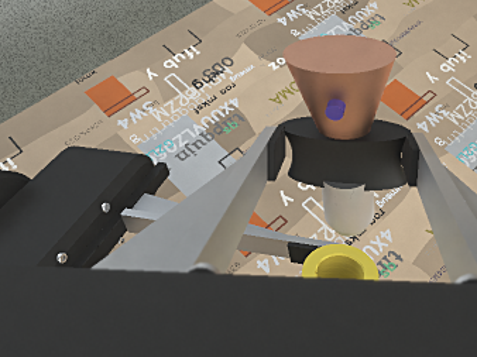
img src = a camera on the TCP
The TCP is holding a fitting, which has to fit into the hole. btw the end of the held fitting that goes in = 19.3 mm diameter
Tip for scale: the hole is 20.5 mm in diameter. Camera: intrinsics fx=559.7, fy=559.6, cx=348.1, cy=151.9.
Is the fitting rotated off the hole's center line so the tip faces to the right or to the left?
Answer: Right

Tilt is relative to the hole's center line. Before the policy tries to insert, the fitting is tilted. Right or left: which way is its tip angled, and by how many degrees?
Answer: Right, 9.6 degrees

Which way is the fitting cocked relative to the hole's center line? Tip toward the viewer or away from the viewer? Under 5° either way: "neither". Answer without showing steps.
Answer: neither

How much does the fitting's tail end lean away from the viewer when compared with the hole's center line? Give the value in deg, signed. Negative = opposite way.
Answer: -1.4
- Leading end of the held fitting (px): (350, 223)
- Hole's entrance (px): (340, 273)
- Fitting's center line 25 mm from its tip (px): (347, 176)
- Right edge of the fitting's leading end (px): (367, 224)
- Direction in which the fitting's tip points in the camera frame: [0.05, 0.77, 0.64]
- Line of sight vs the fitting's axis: 43.0°
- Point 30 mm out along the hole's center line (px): (349, 225)
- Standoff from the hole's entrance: 31 mm
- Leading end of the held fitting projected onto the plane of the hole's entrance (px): (341, 273)
